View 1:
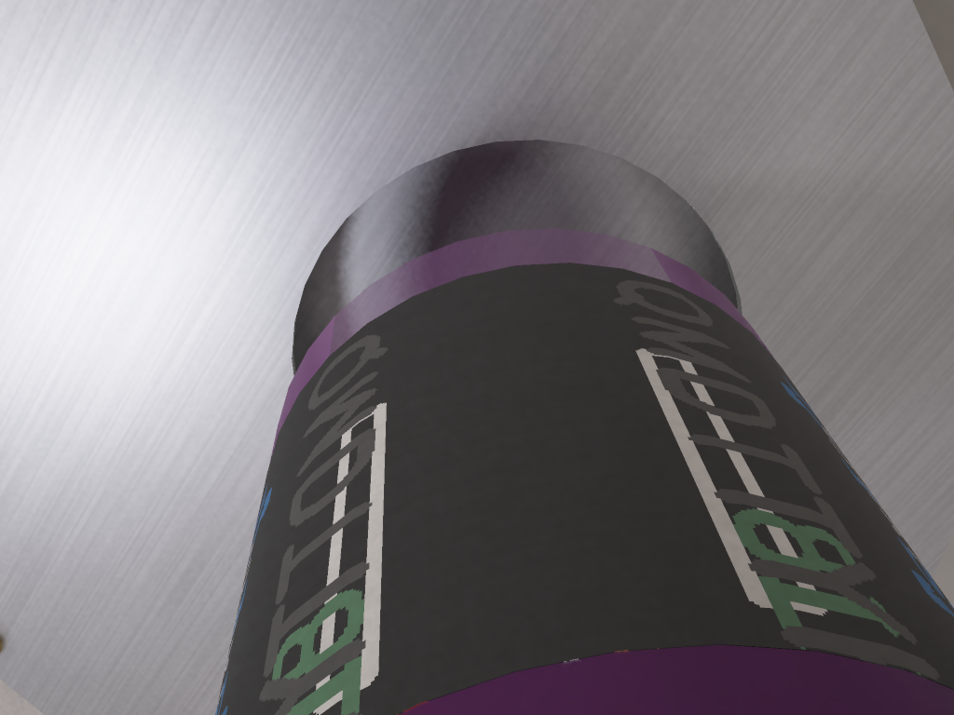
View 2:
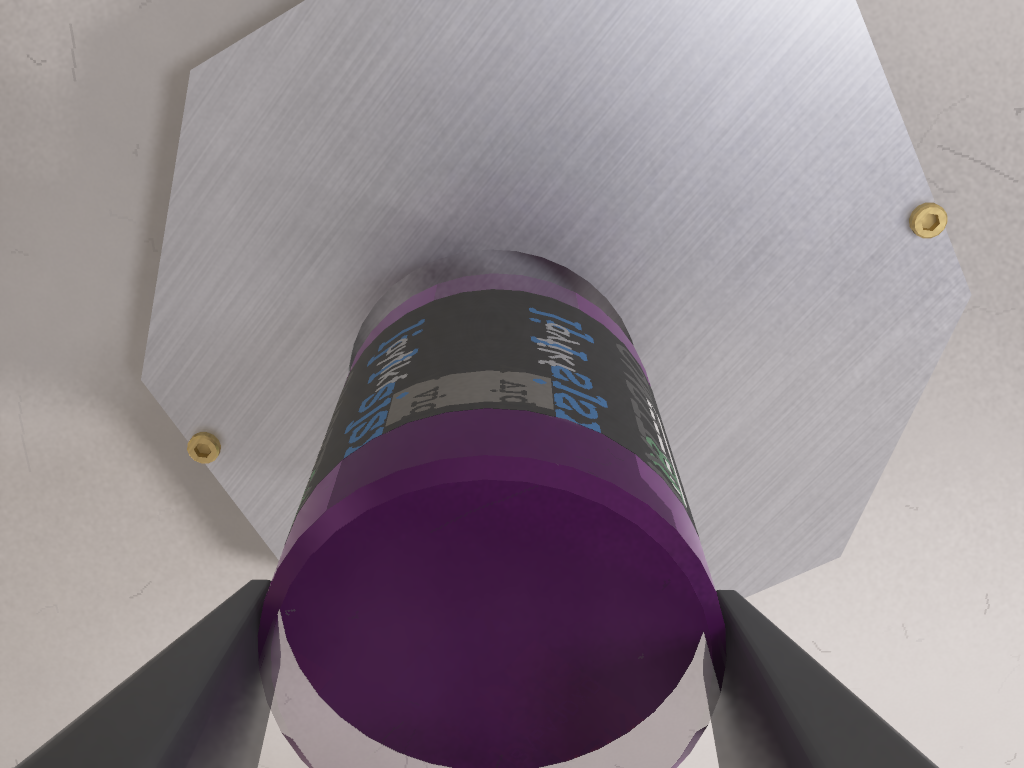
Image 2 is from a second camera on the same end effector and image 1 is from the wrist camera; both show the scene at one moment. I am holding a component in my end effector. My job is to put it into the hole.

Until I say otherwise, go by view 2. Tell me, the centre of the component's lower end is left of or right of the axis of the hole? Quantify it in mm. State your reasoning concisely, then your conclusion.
Leading end at [497, 418], hole at [493, 389]
Gap along the axis ≈ 18.4 mm
Pushed straight in, it lands at [498, 377]
Its miss has a component of 4.6 px right
Scale that way ≈ 4.98 px/mm
Offset = 4.6 / 4.98 = 0.9 mm
=> right, 0.9 mm
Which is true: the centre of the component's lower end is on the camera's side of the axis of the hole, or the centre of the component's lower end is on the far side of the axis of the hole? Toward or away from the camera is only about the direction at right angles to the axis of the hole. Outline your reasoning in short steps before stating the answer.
View 2: leading end at [497, 418], hole at [493, 389]
View 1: leading end at [529, 457], hole at [520, 364]
Let g be the gap along the axis, d the offset away from view 2's camera, and s the offset to the right in view 2
s ≈ 0.9 mm
In view 2 it looks 5.4 mm out along the axis: 0.43 g + 0.9 d = 5.4
In view 1 it looks 10.6 mm out along the axis: 0.45 g - 0.88 d - 0.14 s = 10.6
Solving: g = 18.4 mm, d = -2.8 mm
=> camera's side
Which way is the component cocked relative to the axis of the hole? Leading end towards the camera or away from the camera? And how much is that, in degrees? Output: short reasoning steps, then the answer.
If it were straight, the component would be seen about 27° from end-on
It's seen about 25° from end-on
Its back end leans 27 - 25 = 2° towards the camera, so its leading end points away from the camera
=> away, 2°
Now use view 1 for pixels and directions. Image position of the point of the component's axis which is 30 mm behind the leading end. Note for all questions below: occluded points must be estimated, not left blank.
[569, 649]
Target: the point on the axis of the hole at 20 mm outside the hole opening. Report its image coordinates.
[538, 443]
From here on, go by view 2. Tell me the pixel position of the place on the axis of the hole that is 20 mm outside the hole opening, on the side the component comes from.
[492, 435]
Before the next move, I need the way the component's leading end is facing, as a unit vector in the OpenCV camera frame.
[0.00, -0.38, 0.93]
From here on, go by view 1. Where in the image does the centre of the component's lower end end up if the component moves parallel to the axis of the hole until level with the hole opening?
[513, 383]
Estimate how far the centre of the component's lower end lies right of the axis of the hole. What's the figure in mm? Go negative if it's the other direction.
-1.3
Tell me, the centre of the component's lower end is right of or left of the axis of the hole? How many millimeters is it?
left, 1.3 mm
